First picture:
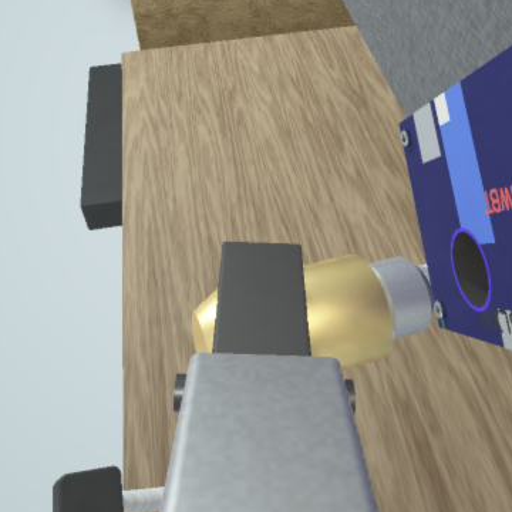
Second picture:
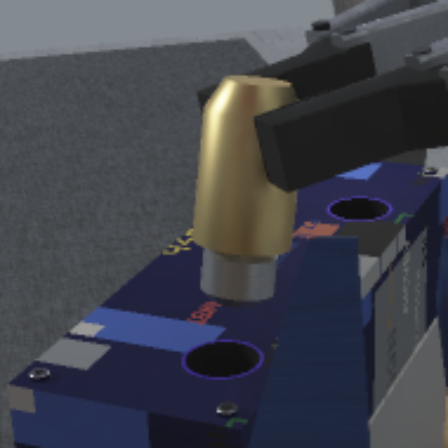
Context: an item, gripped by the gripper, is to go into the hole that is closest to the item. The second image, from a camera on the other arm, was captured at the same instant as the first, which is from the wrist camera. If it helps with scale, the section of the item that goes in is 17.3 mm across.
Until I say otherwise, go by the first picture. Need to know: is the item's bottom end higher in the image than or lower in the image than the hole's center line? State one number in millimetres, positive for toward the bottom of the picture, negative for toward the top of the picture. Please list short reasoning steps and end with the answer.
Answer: Tip at (418, 291), hole at (469, 269)
Gap along the axis ≈ 14.5 mm
Pushed straight in, it lands at (478, 281)
Its miss has a component of 13.6 px toward the bottom of the picture
Scale that way ≈ 4.44 px/mm
Offset = 13.6 / 4.44 = 3.1 mm
Answer: +3.1

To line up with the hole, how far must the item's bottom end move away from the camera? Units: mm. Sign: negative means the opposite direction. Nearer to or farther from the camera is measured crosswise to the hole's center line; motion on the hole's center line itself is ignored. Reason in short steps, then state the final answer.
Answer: The first picture: tip at (418, 291), hole at (469, 269)
The second picture: tip at (236, 300), hole at (222, 359)
Let g be the gap along the axis, d the offset away from the first picture's camera, and s the offset downward in the first picture
s ≈ 3.1 mm
In the first picture it looks 12.1 mm out along the axis: 0.92 g + 0.4 d = 12.1
In the second picture it looks 13.6 mm out along the axis: 0.88 g - 0.44 d - 0.16 s = 13.6
Solving: g = 14.5 mm, d = -3.1 mm
Answer: +3.1

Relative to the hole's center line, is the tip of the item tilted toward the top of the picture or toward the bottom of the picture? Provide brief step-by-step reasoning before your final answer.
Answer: Tip at (418, 291)
50 mm back along its center line: (207, 347)
If it were straight, that would be at (201, 327)
The difference has a component of 19.9 px toward the bottom of the picture
At about 4.94 px/mm, that's 19.9 / 4.94 = 4.0 mm
Its tail end leans asin(4.0 / 50) = 5° that way, so its tip points toward the top of the picture
Answer: up

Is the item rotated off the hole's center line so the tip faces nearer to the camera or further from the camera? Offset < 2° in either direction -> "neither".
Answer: further
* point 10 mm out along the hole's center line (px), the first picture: (429, 275)
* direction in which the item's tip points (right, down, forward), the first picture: [0.94, -0.15, 0.30]
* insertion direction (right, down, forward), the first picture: [0.99, -0.13, 0.10]
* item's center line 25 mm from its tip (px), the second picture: (246, 196)
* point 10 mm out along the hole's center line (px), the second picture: (220, 321)
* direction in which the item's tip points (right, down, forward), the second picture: [-0.10, 0.96, 0.26]
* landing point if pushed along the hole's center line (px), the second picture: (238, 355)
